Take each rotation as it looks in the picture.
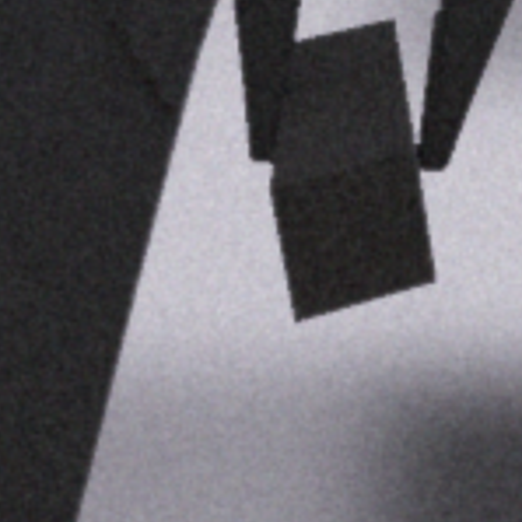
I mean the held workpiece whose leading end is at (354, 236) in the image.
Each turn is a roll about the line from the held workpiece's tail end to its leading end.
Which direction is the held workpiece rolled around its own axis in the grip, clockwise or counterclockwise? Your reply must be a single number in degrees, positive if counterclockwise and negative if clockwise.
18
